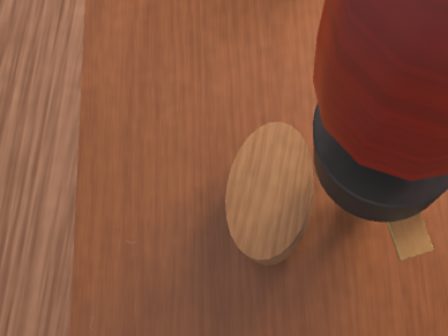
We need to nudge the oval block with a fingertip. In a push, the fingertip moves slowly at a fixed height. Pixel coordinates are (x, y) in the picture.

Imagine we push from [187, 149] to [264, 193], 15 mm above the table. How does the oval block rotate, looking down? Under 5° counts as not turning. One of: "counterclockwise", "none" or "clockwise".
none
